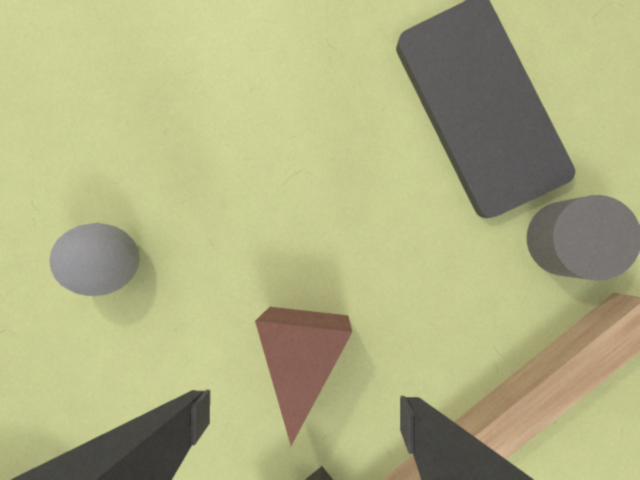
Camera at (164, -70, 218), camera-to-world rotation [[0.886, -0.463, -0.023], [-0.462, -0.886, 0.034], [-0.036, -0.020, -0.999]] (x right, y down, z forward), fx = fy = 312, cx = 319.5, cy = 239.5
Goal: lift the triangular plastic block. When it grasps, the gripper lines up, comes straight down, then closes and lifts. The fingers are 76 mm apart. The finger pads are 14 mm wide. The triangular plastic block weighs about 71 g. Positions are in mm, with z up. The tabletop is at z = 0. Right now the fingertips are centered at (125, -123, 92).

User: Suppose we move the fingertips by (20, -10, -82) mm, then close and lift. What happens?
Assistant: A finger hits the triangular plastic block on the way in.
